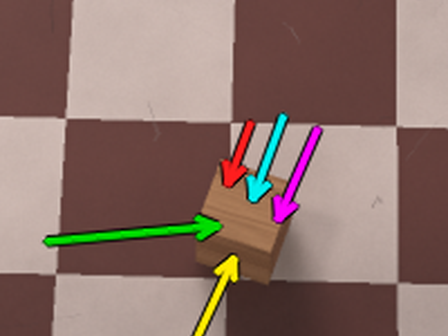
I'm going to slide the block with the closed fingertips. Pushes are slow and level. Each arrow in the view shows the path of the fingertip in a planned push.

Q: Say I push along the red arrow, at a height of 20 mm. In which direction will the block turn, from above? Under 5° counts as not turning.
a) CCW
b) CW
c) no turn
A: a
